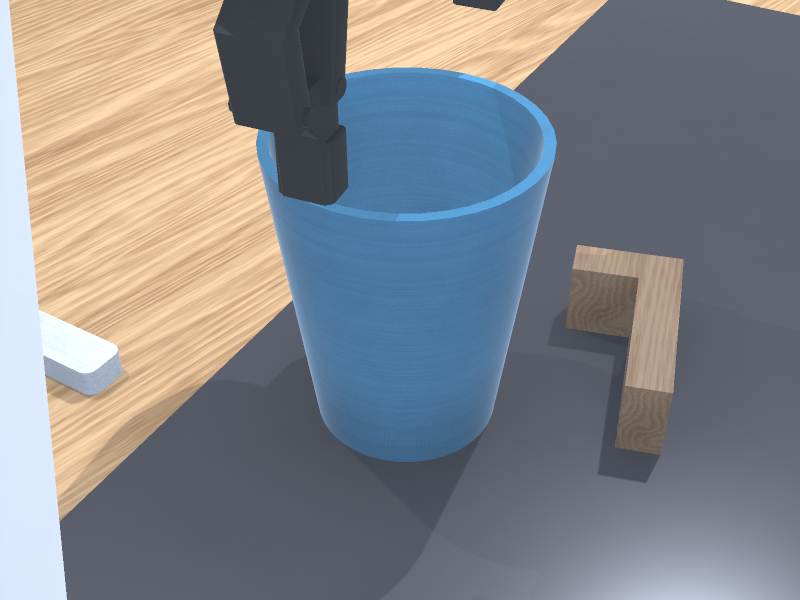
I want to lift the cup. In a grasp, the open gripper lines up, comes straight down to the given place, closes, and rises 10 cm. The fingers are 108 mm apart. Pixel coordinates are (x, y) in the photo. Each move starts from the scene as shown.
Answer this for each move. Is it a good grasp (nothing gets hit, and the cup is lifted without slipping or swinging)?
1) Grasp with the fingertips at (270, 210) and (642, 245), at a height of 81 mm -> No.
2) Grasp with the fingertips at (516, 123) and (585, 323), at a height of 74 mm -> No.
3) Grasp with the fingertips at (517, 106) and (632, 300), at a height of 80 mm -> No.
